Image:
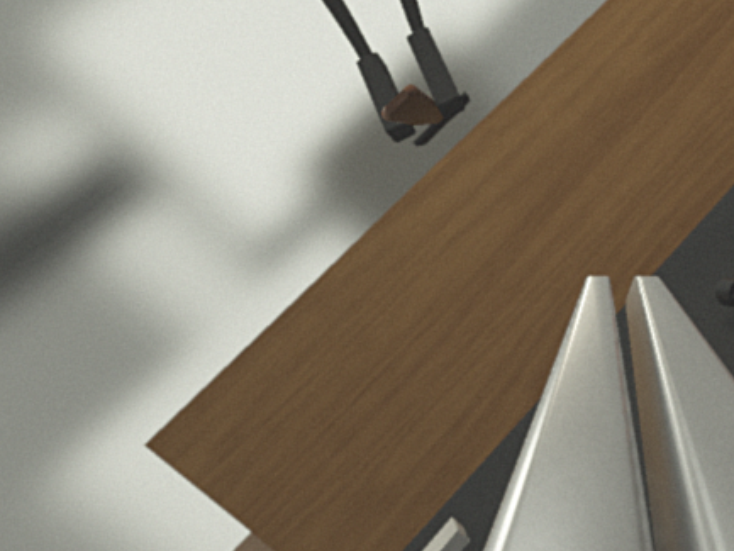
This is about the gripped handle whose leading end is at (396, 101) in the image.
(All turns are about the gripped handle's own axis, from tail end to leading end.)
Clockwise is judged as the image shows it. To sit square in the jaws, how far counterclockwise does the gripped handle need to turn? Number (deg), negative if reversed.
-18
